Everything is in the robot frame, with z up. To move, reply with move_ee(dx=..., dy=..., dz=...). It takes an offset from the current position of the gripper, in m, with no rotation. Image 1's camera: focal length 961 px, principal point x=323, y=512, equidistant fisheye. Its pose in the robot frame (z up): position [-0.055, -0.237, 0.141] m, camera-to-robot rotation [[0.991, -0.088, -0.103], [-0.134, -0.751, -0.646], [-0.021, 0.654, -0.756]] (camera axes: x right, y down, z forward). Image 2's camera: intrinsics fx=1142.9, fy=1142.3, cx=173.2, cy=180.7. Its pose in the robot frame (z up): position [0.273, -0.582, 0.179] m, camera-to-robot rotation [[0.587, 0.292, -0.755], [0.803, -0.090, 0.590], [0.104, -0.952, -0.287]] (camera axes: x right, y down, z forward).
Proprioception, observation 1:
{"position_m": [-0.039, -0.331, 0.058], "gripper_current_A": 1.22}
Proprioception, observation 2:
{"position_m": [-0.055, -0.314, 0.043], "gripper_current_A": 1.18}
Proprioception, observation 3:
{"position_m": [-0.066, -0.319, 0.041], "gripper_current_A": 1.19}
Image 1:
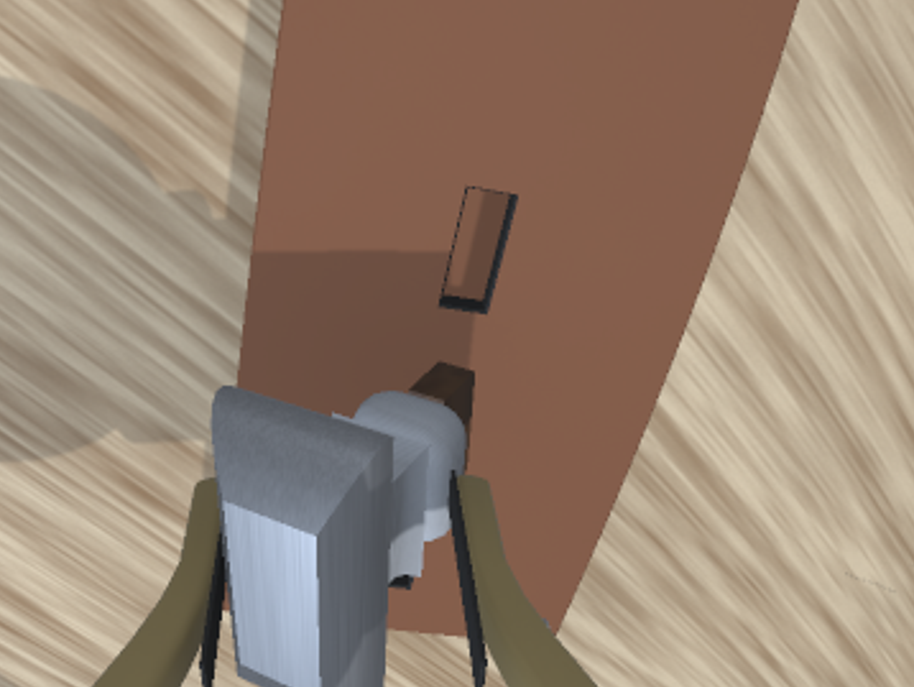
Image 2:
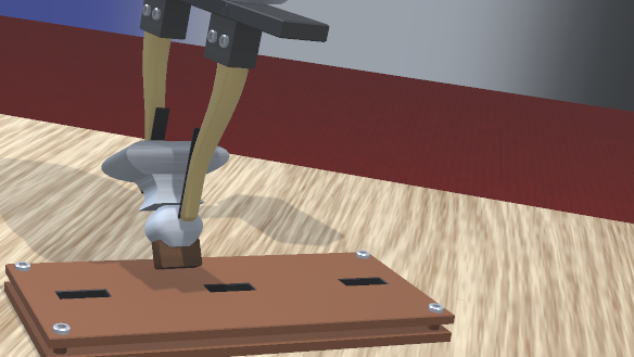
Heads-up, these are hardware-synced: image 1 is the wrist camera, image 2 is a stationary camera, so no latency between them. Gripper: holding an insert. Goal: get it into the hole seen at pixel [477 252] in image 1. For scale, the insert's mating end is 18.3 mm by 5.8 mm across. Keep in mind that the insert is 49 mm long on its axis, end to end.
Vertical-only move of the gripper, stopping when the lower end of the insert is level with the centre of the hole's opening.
move_ee(dx=0.000, dy=0.000, dz=-0.010)
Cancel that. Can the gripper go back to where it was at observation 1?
move_ee(dx=0.027, dy=-0.012, dz=0.017)
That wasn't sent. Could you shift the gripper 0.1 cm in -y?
move_ee(dx=0.000, dy=-0.001, dz=0.000)
